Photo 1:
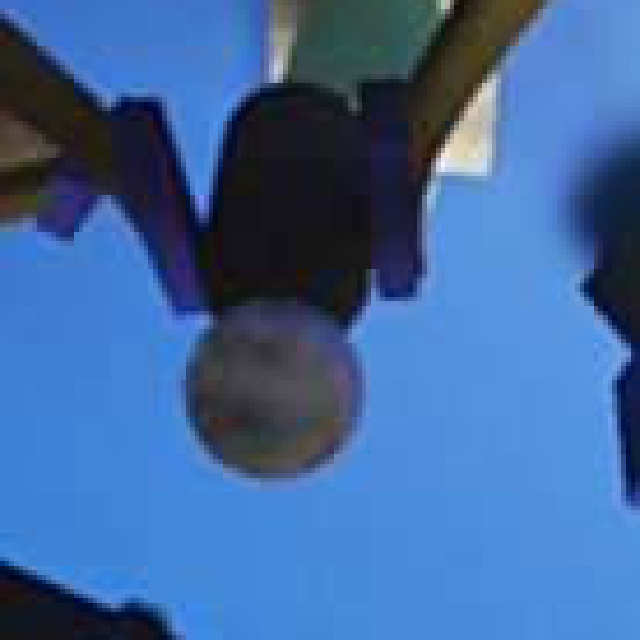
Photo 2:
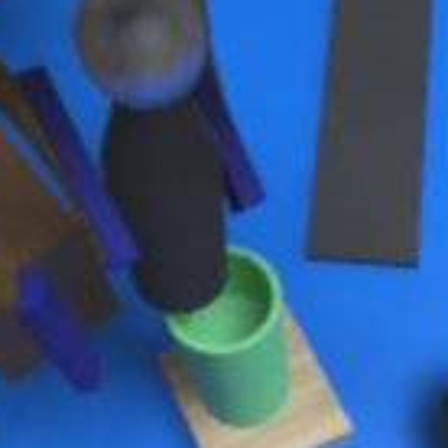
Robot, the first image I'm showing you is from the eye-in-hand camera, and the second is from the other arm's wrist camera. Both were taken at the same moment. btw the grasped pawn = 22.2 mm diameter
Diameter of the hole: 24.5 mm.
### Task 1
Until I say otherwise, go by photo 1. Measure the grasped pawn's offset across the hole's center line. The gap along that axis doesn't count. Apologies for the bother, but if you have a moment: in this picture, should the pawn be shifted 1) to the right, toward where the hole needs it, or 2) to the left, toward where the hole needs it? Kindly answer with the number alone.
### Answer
1

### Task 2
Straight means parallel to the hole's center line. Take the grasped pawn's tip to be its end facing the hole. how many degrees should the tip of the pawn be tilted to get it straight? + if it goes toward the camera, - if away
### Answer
+3.7°

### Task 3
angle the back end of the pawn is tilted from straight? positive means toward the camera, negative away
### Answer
+3.7°

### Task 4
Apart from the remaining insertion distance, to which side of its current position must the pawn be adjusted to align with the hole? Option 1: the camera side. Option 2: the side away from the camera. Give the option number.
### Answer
2

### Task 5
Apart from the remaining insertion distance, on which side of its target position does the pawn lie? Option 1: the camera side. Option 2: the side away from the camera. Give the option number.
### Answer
1

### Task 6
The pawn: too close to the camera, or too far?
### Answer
Too close

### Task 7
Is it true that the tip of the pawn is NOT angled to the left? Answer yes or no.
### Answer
no

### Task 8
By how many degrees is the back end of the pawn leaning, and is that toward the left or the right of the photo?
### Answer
4.8°, toward the right.
